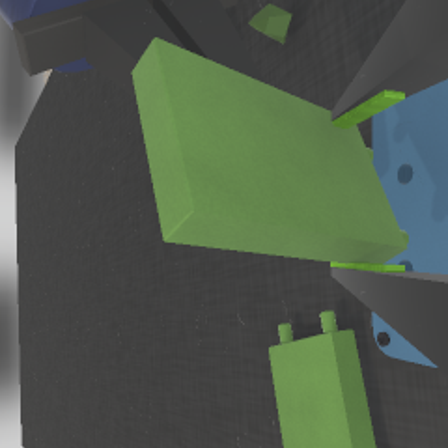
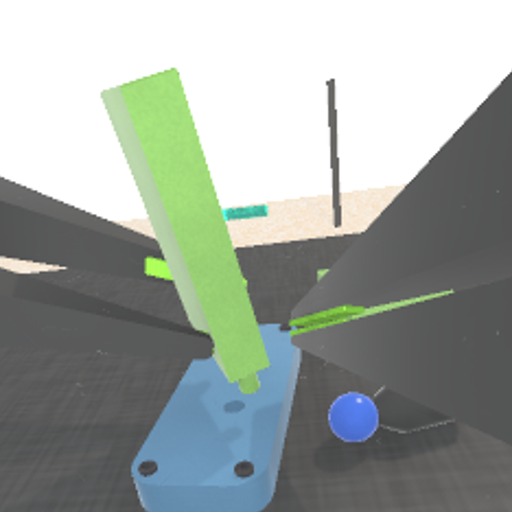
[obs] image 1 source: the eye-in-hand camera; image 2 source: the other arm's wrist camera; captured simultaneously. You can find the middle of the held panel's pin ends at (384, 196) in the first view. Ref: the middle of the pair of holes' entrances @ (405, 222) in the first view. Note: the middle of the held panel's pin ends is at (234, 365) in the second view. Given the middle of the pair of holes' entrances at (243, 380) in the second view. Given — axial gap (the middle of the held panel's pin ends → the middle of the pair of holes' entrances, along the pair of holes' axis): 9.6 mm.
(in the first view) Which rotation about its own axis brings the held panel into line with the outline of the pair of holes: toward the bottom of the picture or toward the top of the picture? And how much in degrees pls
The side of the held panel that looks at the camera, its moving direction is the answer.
Down, 30 deg
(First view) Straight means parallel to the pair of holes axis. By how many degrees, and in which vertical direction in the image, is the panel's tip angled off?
7° down
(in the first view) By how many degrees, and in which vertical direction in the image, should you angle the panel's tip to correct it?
7° up
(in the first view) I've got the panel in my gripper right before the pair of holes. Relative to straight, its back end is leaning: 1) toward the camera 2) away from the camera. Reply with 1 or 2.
1
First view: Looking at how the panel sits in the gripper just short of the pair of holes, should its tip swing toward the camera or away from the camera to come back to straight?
Its tip should swing 7° toward the camera.
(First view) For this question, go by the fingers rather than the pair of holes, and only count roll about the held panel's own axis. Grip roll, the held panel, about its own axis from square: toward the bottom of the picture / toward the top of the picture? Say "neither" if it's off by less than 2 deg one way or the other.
Up
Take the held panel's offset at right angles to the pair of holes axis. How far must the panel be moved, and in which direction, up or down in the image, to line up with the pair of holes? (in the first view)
7 mm down
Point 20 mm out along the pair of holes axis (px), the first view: (358, 220)
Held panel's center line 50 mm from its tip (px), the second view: (174, 201)
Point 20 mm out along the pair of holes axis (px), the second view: (234, 323)
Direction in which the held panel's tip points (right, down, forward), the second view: [0.26, 0.80, 0.54]
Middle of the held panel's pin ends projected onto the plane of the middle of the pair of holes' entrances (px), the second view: (238, 392)
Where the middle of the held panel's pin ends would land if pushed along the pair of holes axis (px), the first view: (405, 198)
